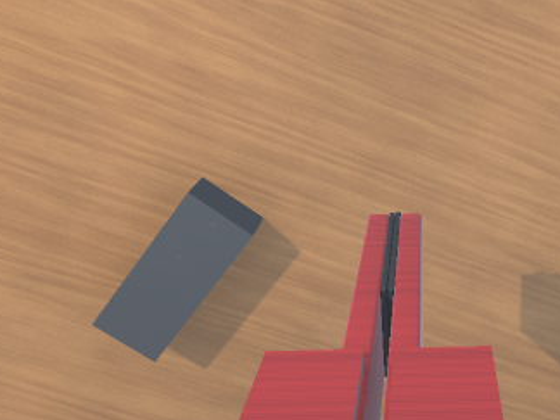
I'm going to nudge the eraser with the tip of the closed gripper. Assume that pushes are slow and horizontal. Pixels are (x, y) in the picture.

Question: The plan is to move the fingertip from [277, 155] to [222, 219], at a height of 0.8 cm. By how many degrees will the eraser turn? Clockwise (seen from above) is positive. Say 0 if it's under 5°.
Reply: 0
